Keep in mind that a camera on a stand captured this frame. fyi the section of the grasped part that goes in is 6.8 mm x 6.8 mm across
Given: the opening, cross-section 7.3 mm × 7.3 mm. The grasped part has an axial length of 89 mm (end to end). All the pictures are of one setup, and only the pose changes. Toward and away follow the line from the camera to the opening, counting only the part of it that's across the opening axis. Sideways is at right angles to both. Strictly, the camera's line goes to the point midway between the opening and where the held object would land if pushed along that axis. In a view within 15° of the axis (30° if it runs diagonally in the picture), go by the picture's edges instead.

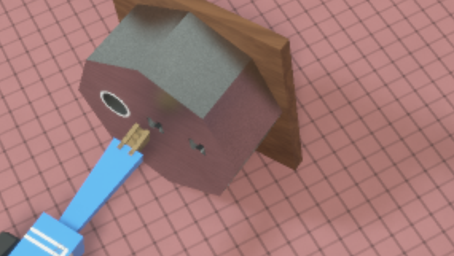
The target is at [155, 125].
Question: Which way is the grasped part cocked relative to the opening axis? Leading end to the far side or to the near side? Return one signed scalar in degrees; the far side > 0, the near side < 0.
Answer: 1
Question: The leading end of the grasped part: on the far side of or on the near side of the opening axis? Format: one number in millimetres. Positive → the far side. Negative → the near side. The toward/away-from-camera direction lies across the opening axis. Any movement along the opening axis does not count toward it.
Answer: -3
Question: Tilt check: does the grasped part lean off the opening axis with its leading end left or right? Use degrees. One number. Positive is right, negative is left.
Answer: -2

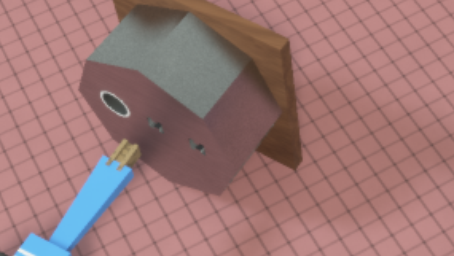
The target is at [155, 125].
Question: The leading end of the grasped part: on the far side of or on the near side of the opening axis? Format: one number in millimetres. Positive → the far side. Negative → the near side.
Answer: -3
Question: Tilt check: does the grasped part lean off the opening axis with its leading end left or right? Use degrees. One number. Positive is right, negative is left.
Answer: -4

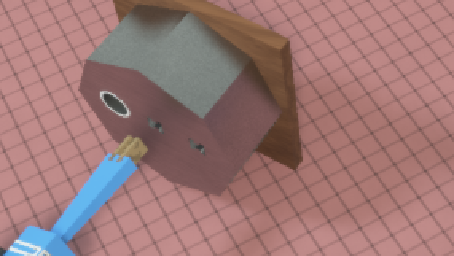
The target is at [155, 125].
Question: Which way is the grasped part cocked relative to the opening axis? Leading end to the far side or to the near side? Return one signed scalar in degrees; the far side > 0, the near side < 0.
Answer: 0
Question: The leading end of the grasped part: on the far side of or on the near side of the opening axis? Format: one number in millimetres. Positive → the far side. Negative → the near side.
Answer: -4
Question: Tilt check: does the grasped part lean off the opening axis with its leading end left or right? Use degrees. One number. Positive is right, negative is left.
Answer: 0

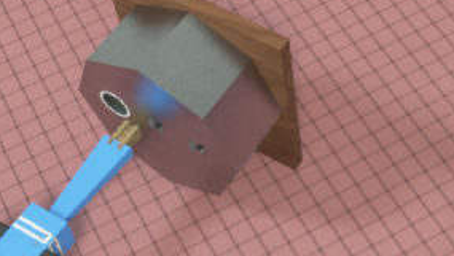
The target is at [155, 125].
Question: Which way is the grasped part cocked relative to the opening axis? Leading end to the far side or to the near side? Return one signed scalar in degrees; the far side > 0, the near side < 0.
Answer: 0
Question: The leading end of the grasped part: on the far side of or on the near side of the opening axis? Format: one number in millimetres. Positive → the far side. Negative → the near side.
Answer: 16
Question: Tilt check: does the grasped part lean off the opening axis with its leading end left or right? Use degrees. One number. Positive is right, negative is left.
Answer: 0

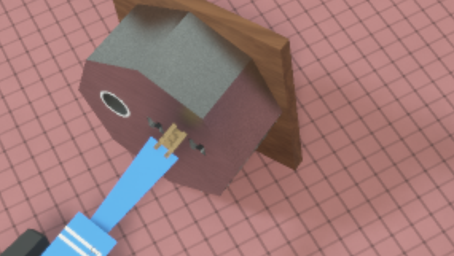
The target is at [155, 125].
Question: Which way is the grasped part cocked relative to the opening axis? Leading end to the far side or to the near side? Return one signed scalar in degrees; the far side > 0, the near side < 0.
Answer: 0
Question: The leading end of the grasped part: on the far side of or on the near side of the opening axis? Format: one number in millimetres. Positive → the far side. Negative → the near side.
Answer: -16
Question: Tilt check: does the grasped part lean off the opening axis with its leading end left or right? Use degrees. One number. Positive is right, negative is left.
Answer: 0

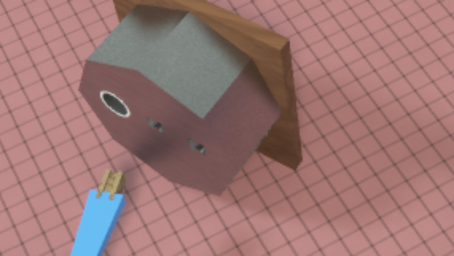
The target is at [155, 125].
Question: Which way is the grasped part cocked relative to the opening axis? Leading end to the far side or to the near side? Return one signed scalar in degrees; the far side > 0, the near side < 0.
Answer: 10
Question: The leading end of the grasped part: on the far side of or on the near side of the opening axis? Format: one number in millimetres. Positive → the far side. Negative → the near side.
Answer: 1
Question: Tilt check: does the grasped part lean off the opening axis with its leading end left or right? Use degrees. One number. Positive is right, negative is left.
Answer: -17

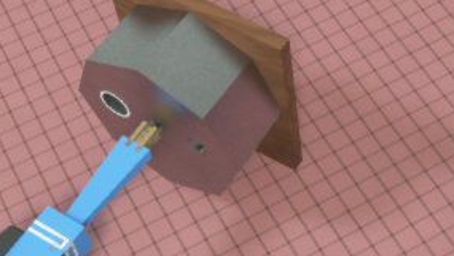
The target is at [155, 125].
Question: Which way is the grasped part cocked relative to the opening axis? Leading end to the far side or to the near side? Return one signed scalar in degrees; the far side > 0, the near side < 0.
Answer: 0
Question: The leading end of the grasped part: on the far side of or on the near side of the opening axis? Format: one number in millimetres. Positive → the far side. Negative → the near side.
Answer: 0
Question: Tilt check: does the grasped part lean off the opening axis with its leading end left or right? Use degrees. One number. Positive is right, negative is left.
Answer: 0

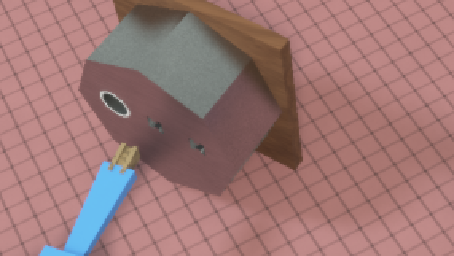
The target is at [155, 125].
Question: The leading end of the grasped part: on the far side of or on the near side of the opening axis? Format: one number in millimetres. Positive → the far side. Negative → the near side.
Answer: -2
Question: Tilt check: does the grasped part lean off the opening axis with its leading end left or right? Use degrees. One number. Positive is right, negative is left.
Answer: -11
